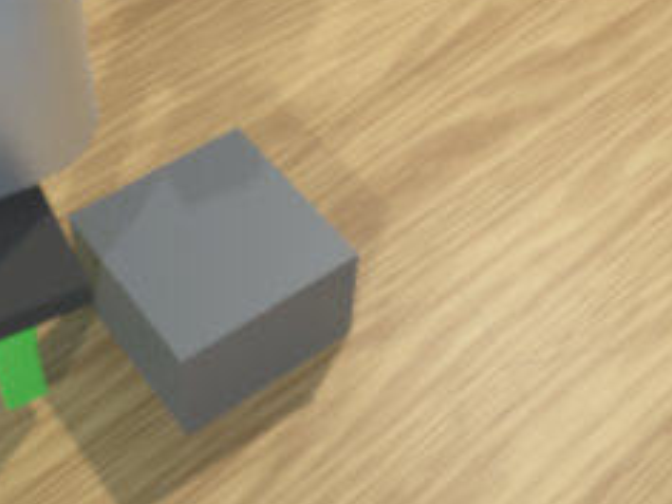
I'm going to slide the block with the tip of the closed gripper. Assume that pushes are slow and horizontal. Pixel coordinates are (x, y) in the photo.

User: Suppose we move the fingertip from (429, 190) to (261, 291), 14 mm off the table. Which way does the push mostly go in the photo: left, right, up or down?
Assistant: left

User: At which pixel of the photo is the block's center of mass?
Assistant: (213, 276)

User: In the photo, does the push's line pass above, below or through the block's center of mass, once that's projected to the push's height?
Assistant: Below it

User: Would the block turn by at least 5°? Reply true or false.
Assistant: true
